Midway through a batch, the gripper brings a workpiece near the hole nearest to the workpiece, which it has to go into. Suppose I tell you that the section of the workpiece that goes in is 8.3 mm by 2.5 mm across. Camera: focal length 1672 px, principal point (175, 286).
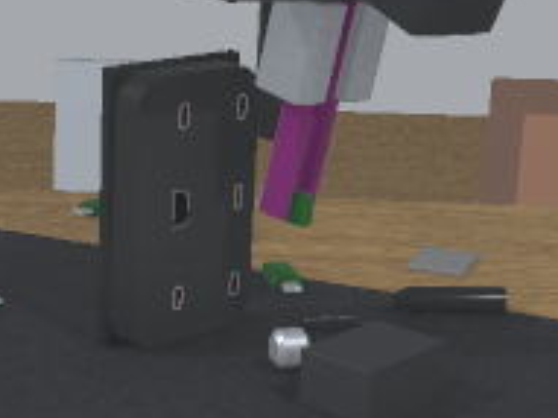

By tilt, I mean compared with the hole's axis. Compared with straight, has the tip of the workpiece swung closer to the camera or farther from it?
farther

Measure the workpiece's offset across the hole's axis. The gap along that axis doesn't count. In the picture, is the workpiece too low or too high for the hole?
It's too high in the picture.

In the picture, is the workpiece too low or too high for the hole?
It's too high in the picture.
